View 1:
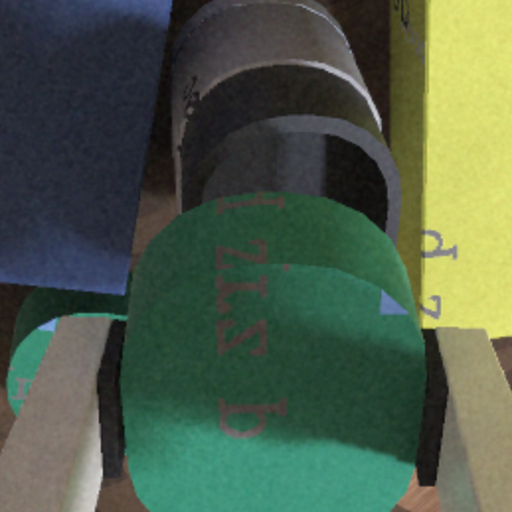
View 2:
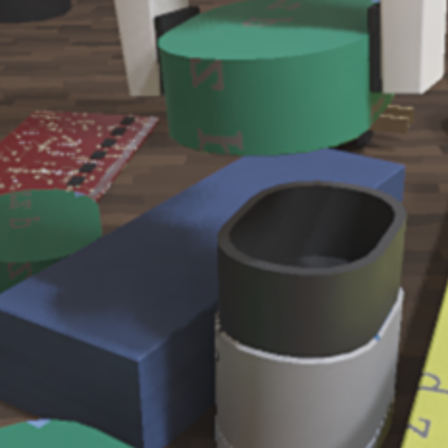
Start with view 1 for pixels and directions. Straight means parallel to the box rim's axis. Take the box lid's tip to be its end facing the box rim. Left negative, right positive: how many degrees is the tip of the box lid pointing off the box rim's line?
4.4°

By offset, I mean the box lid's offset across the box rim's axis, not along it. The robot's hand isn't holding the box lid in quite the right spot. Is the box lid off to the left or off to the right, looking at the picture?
It's off to the left.

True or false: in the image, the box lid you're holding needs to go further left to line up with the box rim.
False

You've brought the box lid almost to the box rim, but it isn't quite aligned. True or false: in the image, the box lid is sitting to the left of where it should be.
True
